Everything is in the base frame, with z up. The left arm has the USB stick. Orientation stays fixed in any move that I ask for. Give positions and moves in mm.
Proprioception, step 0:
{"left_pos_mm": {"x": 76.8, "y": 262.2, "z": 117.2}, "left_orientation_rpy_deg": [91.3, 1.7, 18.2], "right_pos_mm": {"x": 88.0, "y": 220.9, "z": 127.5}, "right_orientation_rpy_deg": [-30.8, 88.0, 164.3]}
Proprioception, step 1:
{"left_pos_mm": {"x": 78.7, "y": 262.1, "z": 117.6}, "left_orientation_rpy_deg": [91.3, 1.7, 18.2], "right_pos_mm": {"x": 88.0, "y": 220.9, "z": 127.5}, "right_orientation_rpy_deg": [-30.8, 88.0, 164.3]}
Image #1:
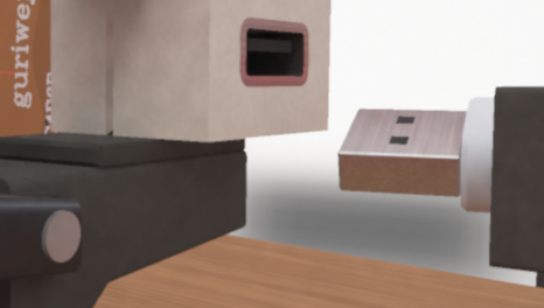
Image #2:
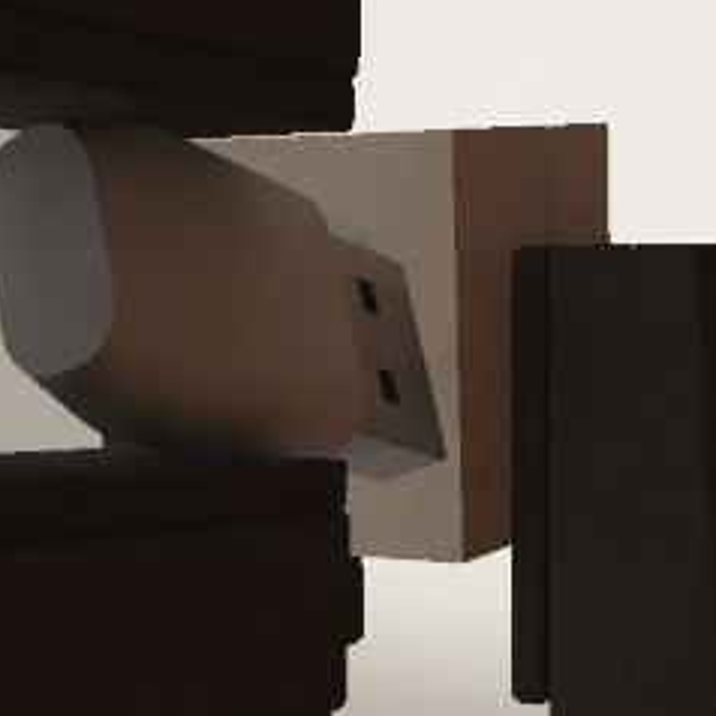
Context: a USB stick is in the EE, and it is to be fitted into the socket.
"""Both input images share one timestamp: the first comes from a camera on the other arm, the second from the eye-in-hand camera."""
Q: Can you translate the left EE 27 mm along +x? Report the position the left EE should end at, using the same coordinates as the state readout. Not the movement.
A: {"x": 105.7, "y": 262.1, "z": 117.6}
